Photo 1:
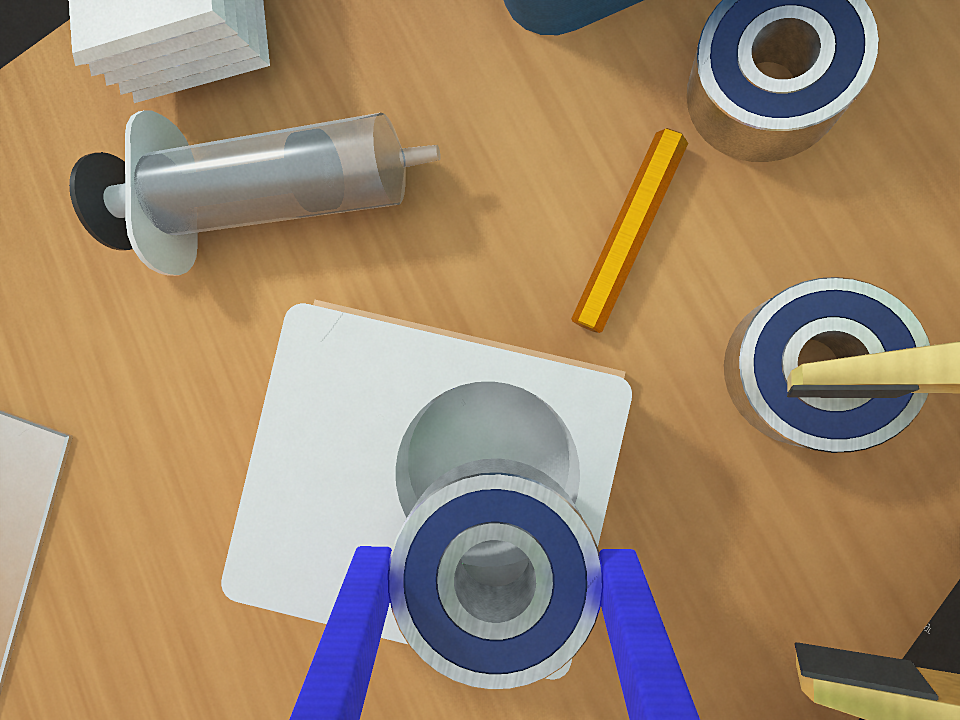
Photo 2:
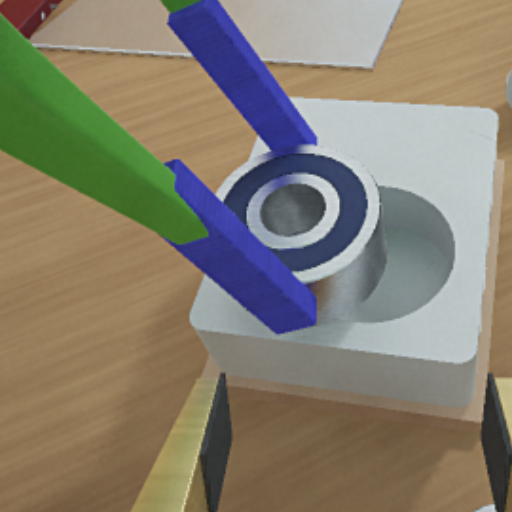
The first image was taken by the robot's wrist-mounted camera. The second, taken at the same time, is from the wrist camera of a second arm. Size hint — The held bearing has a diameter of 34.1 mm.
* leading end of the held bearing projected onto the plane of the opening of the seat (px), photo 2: (308, 261)
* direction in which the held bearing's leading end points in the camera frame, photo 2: [0.11, 0.63, 0.77]
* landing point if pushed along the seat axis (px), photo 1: (495, 547)
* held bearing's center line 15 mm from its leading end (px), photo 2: (293, 211)

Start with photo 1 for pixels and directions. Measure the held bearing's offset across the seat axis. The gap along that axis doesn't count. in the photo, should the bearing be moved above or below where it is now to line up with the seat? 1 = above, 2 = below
1

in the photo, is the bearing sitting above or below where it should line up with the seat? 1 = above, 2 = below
2
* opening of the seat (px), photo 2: (372, 249)
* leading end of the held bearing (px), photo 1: (495, 551)
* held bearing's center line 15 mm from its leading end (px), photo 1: (495, 579)
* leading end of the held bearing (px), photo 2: (306, 254)
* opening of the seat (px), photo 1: (487, 473)
